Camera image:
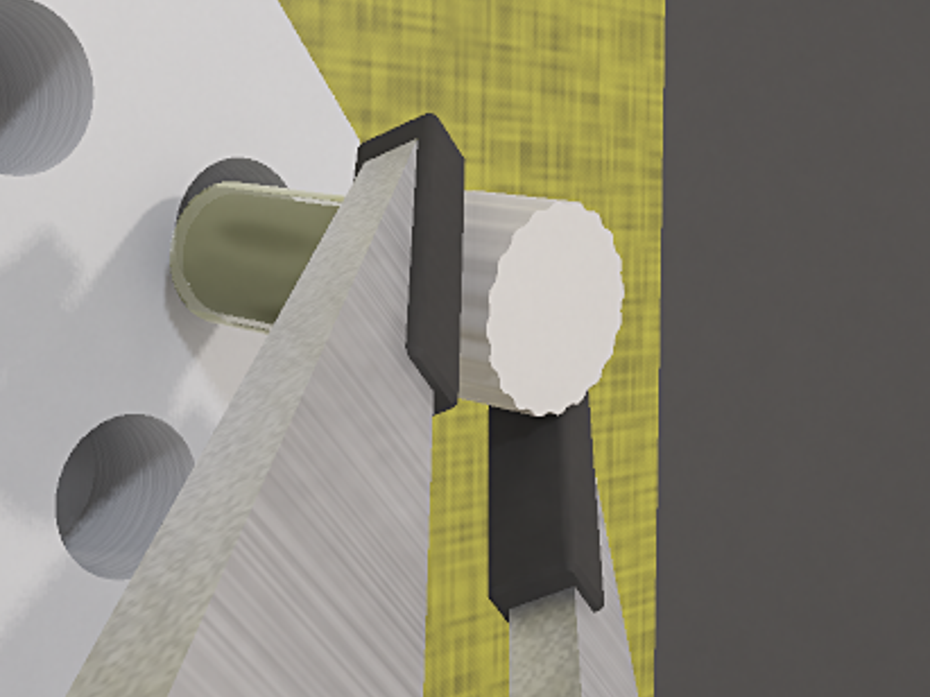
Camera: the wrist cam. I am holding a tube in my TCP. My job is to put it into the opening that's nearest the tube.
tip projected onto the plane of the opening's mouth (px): (199, 251)
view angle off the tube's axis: 39°
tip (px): (222, 252)
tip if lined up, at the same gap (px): (263, 237)
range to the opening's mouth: 16.9 cm
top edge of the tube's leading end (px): (226, 188)
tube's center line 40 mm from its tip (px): (512, 301)
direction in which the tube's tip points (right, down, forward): [-0.75, -0.14, 0.65]
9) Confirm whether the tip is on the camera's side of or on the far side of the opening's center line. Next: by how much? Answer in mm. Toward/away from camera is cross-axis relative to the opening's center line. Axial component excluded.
camera's side, 5.4 mm
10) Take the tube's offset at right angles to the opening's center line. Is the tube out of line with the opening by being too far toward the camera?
Yes
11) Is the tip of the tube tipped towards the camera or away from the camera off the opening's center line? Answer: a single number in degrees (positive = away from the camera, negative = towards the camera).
-2
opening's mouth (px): (240, 236)
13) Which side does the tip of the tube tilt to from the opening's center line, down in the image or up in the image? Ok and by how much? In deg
up, 5°
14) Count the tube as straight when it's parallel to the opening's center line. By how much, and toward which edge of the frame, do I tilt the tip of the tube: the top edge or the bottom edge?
5° toward the bottom edge
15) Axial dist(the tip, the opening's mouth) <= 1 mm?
no
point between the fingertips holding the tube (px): (477, 254)
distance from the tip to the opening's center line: 5.7 mm
